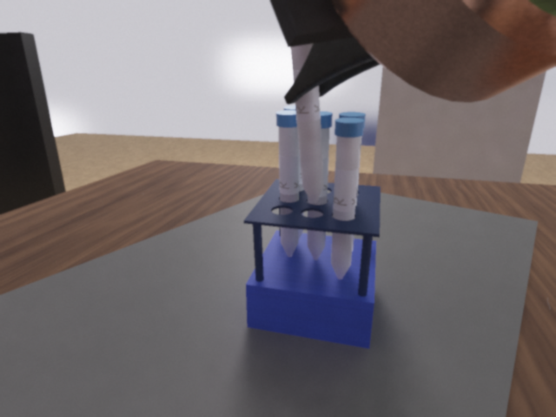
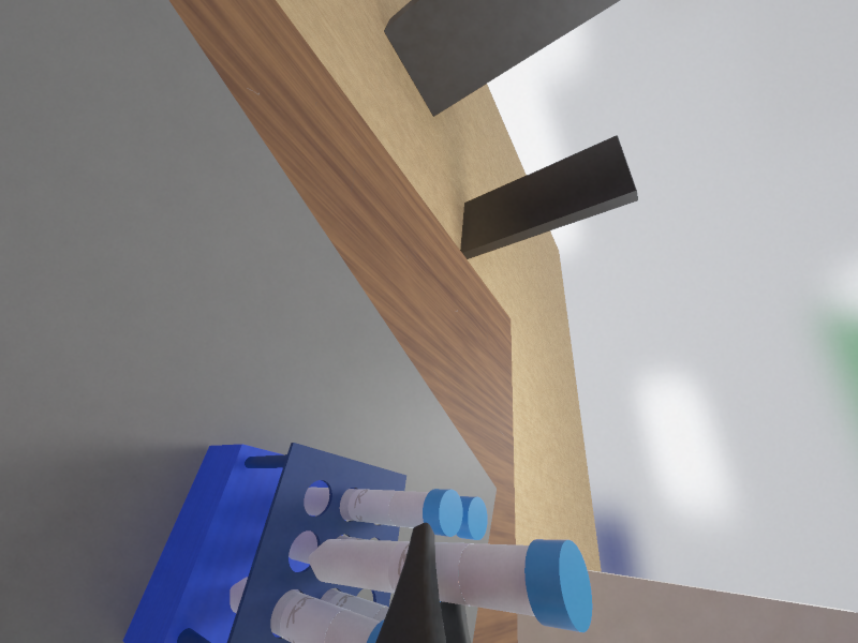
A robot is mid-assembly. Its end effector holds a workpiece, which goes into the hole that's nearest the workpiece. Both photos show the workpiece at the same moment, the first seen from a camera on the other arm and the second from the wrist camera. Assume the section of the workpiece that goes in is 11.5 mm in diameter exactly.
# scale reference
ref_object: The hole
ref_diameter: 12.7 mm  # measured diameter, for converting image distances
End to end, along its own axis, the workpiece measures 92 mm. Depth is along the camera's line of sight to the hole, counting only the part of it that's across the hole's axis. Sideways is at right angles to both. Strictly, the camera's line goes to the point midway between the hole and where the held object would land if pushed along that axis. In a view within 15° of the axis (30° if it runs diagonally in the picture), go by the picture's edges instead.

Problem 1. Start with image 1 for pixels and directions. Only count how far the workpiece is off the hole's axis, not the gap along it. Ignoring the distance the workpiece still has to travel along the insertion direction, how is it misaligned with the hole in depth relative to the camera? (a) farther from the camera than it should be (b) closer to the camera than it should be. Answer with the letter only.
b

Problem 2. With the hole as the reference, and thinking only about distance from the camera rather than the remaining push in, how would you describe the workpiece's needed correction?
Further from the camera

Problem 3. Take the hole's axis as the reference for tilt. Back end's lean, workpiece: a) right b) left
b

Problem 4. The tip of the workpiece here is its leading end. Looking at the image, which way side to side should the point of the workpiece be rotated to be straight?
Left

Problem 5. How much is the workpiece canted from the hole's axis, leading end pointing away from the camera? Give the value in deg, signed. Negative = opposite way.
3.3
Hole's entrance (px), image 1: (312, 212)
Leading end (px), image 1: (314, 202)
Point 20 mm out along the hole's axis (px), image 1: (313, 178)
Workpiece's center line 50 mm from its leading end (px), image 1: (307, 109)
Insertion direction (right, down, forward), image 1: [0.02, 0.91, 0.41]
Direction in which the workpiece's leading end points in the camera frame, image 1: [0.11, 0.88, 0.46]
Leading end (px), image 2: (311, 558)
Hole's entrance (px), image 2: (305, 551)
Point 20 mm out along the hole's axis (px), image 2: (339, 559)
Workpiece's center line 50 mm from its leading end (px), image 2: (416, 568)
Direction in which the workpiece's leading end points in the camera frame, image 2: [-0.74, 0.35, 0.57]
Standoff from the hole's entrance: 6.9 mm
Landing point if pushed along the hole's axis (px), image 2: (300, 555)
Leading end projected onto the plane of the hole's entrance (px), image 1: (314, 213)

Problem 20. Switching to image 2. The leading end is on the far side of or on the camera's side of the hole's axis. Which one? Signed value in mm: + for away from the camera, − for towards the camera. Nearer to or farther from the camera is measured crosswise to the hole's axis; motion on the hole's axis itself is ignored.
-1.2
